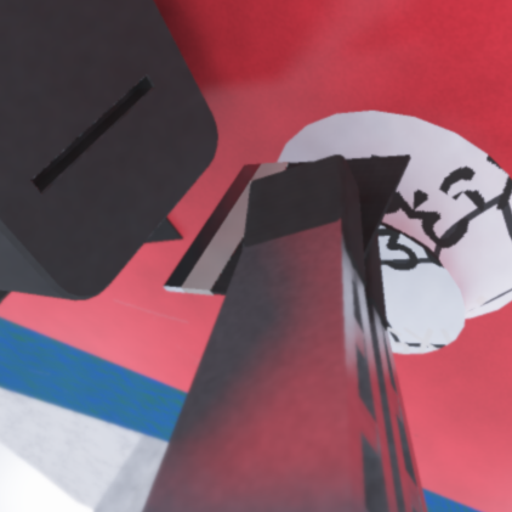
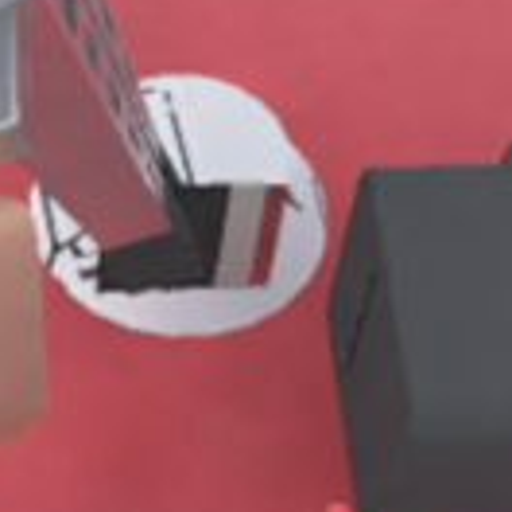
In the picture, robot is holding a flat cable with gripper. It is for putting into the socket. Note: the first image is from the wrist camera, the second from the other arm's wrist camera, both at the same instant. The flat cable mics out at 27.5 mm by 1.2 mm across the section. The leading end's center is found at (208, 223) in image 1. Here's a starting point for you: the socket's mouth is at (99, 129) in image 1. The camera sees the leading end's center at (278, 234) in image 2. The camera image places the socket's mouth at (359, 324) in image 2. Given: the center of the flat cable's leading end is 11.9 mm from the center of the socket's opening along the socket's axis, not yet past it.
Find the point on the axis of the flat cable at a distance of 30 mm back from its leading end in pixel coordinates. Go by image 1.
(364, 224)
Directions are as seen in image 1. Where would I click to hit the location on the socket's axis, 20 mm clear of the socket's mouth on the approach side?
(192, 120)
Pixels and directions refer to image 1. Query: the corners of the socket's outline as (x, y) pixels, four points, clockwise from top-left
(32, 180), (147, 75), (153, 86), (42, 192)
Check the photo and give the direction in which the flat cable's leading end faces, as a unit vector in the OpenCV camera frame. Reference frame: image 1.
[-0.82, -0.03, 0.57]
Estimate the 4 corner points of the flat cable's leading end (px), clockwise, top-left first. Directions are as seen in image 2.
(288, 178), (289, 183), (268, 287), (267, 282)
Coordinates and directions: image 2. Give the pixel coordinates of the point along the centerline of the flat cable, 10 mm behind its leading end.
(222, 237)
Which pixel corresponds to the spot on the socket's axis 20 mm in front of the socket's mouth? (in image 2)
(243, 326)
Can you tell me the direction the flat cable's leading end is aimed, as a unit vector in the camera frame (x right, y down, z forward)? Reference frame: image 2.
[1.00, -0.05, 0.06]
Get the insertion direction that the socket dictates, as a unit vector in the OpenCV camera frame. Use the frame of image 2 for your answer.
[1.00, -0.02, 0.01]
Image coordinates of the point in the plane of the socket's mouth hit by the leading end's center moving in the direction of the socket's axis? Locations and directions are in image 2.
(344, 233)
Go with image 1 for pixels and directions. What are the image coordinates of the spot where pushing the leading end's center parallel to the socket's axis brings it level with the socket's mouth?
(157, 221)
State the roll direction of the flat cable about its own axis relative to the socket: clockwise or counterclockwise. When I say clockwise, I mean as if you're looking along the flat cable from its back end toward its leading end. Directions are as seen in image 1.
Counterclockwise
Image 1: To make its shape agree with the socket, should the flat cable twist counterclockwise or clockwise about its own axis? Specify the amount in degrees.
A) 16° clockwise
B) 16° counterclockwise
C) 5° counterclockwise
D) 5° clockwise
D
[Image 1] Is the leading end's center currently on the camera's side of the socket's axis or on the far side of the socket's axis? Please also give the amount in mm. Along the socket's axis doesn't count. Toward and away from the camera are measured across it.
Far side, 11.1 mm
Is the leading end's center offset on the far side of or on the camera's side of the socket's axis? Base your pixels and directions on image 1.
Far side
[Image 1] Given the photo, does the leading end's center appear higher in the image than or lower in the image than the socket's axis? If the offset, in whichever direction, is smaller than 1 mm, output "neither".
Lower
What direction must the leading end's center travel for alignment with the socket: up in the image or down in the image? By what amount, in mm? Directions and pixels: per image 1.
Up, 15.5 mm
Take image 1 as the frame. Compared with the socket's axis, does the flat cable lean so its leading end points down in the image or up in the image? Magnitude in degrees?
Down, 1°
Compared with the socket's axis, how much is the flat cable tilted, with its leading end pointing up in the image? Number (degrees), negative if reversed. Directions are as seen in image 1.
-1
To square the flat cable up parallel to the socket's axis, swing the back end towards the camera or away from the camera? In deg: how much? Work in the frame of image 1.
Away, 3°
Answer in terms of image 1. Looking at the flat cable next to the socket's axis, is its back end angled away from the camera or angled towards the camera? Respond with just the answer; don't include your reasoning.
Towards
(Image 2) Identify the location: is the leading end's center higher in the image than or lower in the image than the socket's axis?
Higher
